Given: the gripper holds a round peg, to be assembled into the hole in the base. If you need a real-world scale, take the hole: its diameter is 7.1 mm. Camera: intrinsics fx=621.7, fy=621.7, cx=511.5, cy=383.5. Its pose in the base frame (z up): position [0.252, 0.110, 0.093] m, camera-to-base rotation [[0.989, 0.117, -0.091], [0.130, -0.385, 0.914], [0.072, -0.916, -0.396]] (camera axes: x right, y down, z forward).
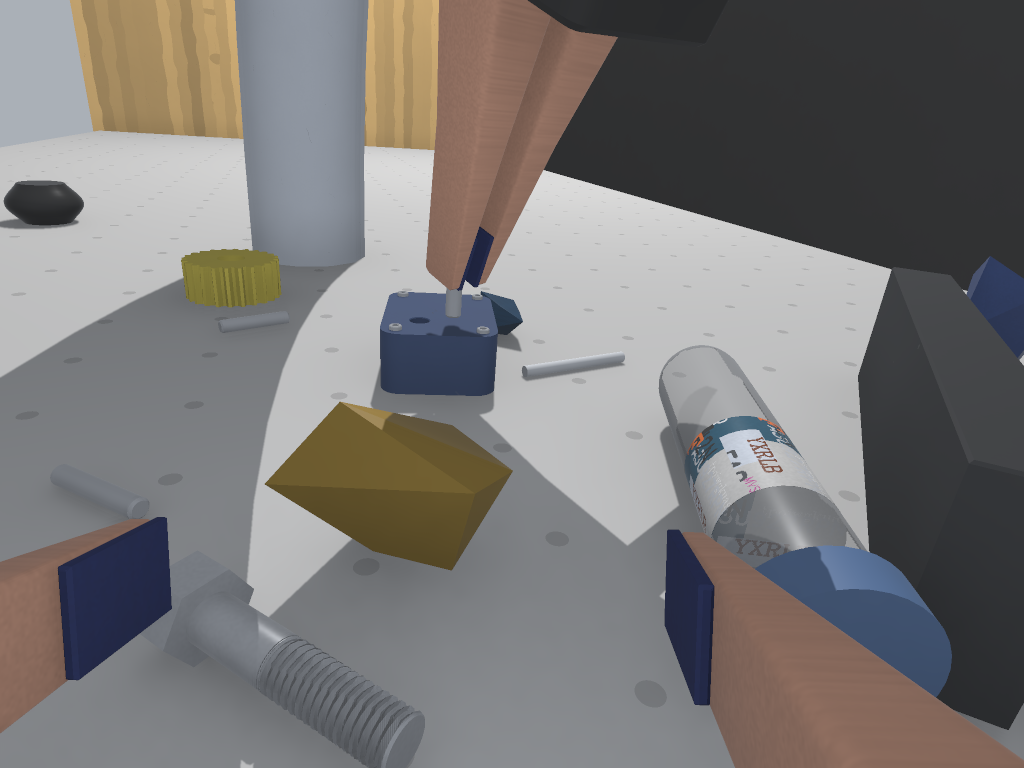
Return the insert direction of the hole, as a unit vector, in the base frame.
[0.00, 0.00, -1.00]

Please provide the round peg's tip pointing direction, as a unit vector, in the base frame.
[0.01, -0.07, -1.00]

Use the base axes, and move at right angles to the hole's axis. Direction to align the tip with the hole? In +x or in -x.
-x

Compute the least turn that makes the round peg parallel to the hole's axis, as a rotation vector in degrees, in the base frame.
[4, 0, 0]

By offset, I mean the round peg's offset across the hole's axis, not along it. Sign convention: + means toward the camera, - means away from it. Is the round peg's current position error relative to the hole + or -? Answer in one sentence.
The error is +.

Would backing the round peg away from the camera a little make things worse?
No

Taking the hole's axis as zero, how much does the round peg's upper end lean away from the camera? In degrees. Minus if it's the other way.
+4
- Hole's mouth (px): (419, 320)
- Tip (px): (453, 316)
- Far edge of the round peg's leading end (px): (452, 315)
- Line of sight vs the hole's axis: 72°
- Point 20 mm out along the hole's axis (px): (420, 265)
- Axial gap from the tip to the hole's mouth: 3.4 mm
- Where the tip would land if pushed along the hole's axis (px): (452, 325)
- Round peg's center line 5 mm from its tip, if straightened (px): (453, 303)
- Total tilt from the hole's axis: 4°
